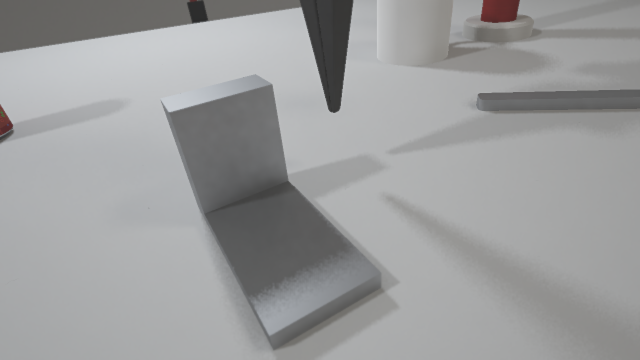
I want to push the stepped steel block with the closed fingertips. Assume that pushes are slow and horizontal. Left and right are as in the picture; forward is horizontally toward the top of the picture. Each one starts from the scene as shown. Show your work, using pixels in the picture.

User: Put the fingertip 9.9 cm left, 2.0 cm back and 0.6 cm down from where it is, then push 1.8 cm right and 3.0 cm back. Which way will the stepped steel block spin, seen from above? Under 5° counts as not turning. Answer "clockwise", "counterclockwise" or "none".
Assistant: Center of mass: [248, 181]
Path: [178, 146] to [191, 169]
Looking along the push, its line passes 2.5 cm right of the center of mass.
Pushing on the right turns it counterclockwise.
Answer: counterclockwise

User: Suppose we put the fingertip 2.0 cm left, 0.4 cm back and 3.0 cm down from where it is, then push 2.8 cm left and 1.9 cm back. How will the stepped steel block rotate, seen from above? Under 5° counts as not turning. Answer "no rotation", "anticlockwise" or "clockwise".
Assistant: Center of mass: [248, 181]
Path: [309, 156] to [265, 173]
Looking along the push, its line passes 2.1 cm right of the center of mass.
Pushing on the right turns it counterclockwise.
Answer: anticlockwise

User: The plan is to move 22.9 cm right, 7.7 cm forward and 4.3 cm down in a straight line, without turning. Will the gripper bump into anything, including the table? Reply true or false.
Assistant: Path of the gripper's tip: [334, 111] to [600, 99]
Height above the table: 4.2 cm to -0.1 cm
After 19.0 cm, a finger hits the wrench at [550, 98].
Answer: true

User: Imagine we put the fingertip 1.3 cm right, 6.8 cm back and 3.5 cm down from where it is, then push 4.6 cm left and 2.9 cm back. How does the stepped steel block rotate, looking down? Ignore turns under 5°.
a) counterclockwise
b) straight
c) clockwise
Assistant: Center of mass: [248, 181]
Path: [366, 219] to [277, 265]
Looking along the push, its line passes 4.9 cm left of the center of mass.
Pushing on the left turns it clockwise.
Answer: c

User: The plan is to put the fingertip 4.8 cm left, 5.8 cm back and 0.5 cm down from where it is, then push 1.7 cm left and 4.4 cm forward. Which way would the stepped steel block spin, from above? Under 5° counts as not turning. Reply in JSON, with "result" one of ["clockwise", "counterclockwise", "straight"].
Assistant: Center of mass: [248, 181]
Path: [248, 171] to [233, 136]
The line of the push goes through the center of mass.
That leaves almost no lever to turn it.
Answer: {"result": "straight"}
